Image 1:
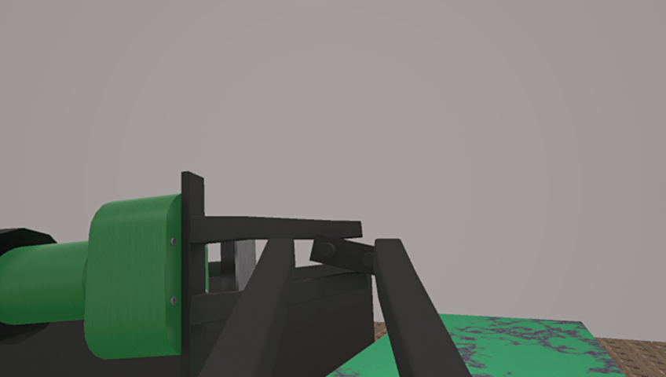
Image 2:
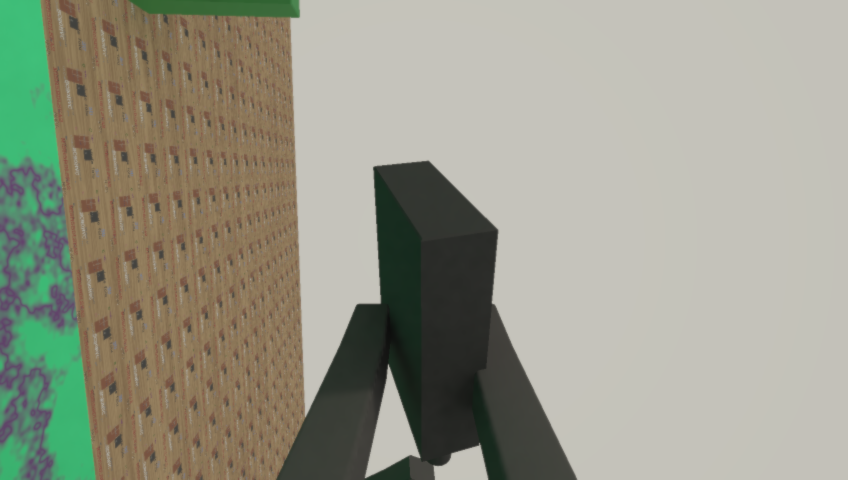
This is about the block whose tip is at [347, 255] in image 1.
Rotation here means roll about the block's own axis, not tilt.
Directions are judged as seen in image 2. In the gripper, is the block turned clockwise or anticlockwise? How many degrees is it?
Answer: 17° anticlockwise
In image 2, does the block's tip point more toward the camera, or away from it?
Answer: Away
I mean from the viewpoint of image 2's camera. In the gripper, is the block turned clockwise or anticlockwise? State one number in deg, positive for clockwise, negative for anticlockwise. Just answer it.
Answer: -17
